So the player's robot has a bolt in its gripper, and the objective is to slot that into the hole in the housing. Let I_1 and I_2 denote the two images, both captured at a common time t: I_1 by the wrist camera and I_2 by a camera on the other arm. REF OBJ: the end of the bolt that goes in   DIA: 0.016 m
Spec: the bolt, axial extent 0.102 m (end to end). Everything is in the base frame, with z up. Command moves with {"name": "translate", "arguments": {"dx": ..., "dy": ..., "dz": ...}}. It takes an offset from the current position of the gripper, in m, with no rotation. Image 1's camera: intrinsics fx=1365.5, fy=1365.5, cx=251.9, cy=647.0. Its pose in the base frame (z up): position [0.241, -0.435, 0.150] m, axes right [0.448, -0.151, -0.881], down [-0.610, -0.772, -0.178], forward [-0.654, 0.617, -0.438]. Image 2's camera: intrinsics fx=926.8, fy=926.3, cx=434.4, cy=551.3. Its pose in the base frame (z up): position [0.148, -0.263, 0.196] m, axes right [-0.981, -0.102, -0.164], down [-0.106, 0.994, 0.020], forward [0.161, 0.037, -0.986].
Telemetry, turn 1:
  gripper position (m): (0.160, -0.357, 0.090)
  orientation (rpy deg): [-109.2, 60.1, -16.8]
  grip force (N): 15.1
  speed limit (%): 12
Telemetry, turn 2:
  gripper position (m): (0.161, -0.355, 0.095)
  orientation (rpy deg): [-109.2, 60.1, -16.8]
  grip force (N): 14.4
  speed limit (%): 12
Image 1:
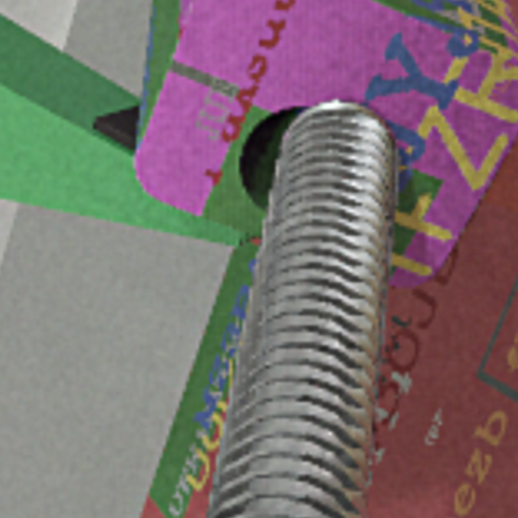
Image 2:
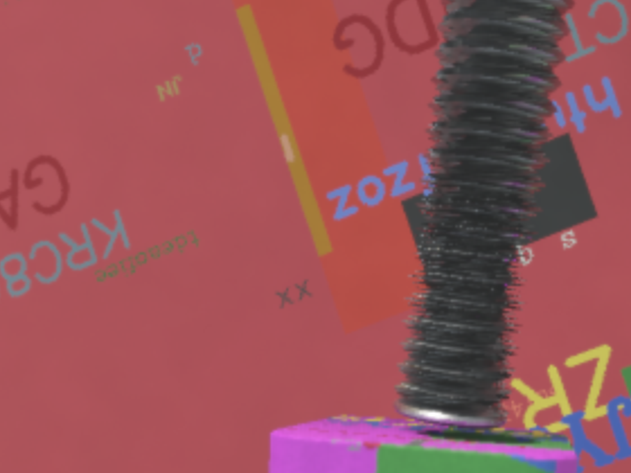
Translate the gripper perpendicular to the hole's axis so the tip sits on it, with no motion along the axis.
{"name": "translate", "arguments": {"dx": -0.005, "dy": 0.001, "dz": 0.003}}

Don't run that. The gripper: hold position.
{"name": "translate", "arguments": {"dx": 0.000, "dy": 0.000, "dz": 0.000}}

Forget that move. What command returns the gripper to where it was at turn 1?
{"name": "translate", "arguments": {"dx": -0.001, "dy": -0.002, "dz": -0.005}}
